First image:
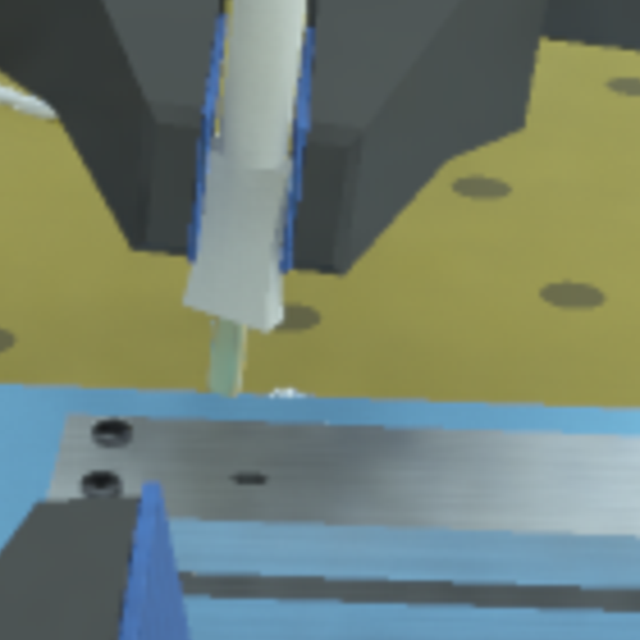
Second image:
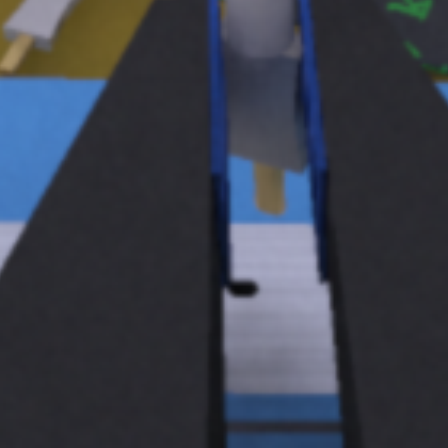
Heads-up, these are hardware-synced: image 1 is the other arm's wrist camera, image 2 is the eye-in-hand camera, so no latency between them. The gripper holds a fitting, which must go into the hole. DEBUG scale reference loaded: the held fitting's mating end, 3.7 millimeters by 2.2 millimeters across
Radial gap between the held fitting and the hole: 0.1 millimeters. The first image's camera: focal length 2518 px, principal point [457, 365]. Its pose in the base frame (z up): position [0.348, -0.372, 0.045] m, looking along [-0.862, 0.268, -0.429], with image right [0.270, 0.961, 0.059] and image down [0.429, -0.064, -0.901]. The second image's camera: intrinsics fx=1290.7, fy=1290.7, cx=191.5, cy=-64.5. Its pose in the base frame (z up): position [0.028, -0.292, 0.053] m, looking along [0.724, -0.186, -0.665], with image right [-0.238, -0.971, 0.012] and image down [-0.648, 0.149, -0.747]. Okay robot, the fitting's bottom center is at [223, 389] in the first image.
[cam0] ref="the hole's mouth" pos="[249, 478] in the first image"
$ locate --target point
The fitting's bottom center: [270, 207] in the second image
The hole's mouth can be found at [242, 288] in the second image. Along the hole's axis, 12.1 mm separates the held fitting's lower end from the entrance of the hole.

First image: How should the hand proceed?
Tilt the fitting's back end 5° left and 4° farther from the camera, pivoting on its bottom. Twist it 24° counterclockwise, as seen from its back end. Move the fitting 3.1 mm right and 3.1 mm farther from the camera. Then slide it straight in.

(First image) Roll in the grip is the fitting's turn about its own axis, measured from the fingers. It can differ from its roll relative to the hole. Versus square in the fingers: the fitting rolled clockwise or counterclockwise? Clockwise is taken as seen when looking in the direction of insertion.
clockwise

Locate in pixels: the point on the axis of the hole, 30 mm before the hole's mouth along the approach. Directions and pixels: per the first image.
[256, 221]

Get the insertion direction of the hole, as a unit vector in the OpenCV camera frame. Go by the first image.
[-0.06, 0.90, 0.43]

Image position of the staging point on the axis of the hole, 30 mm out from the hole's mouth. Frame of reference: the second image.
[253, 129]

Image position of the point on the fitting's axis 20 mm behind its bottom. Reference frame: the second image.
[263, 86]

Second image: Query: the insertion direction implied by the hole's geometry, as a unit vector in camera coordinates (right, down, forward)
[-0.01, 0.75, 0.66]

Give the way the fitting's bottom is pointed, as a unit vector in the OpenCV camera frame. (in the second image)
[0.08, 0.79, 0.61]

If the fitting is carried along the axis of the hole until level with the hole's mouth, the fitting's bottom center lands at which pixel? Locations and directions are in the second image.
[265, 266]

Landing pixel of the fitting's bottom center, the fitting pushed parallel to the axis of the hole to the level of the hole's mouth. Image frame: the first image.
[220, 491]
